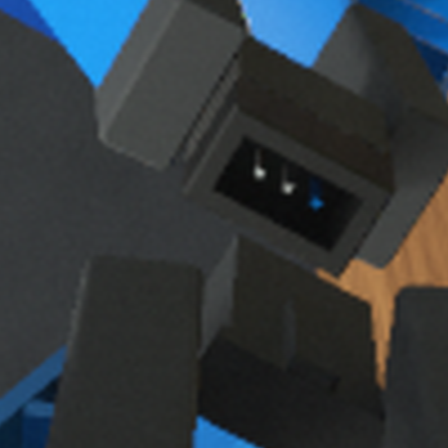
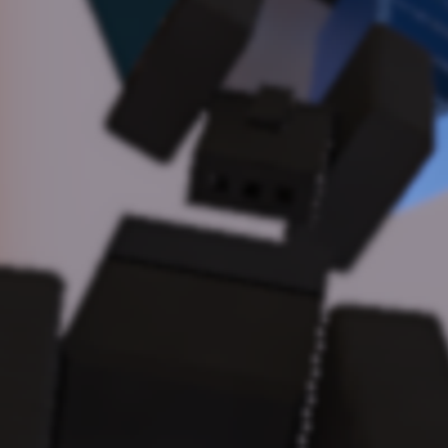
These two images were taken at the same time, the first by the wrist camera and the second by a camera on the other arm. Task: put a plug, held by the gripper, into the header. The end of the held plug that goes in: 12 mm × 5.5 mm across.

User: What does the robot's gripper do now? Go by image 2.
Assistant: It's lined up and straight, so guide it straight in.
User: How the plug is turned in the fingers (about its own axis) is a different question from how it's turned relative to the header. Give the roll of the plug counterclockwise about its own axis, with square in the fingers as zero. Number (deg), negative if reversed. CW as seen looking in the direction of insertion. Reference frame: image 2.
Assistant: -24
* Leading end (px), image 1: (287, 294)
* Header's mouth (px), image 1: (288, 194)
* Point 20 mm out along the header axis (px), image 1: (287, 289)
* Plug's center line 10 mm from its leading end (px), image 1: (286, 354)
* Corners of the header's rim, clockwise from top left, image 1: (244, 134), (364, 199), (331, 253), (211, 189)
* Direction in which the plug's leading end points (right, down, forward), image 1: [-0.01, -0.29, 0.96]
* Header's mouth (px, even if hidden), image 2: (219, 287)
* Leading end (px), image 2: (251, 190)
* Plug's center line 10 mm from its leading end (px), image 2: (263, 153)
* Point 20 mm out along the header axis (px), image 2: (248, 196)
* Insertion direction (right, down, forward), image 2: [-0.16, 0.27, -0.95]
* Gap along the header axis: 21.4 mm
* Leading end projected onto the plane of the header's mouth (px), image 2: (222, 286)
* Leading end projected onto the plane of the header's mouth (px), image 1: (287, 192)
